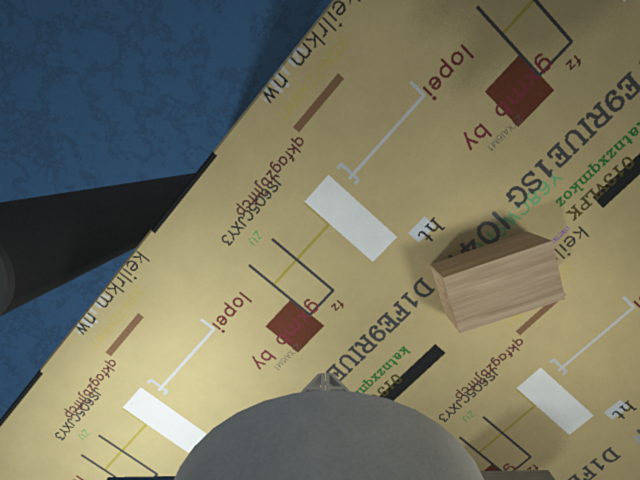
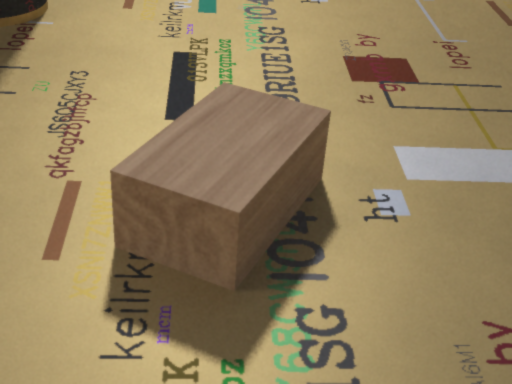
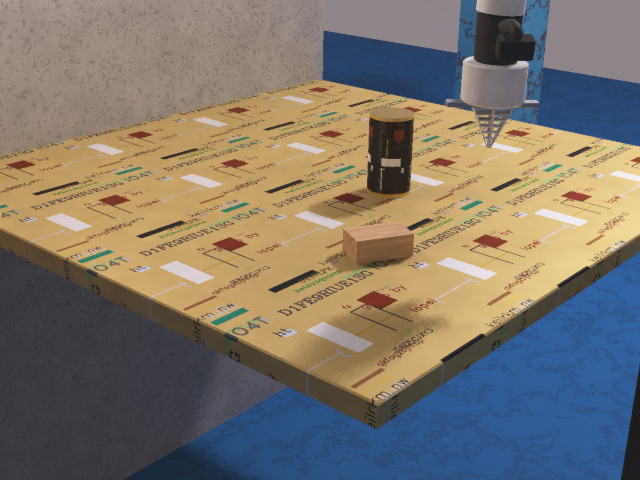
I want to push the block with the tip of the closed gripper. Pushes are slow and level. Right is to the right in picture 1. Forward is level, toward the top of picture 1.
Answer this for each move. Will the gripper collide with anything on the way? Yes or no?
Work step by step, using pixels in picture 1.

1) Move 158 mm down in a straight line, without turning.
Path of the gripper's tip: [325, 377] to [322, 261]
Height above the table: 146 mm to -12 mm
After 147 mm, a finger hits the table at [326, 263].
Answer: Yes
